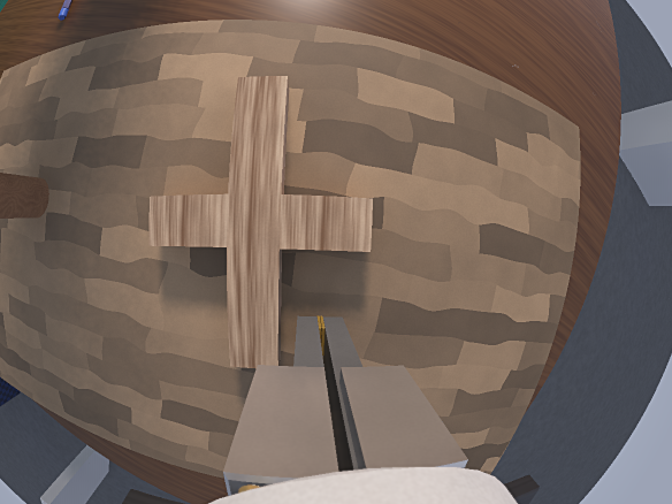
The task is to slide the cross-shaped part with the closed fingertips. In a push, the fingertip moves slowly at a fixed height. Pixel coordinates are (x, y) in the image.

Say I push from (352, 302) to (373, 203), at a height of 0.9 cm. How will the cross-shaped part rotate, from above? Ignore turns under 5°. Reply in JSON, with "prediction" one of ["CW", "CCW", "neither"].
{"prediction": "CCW"}
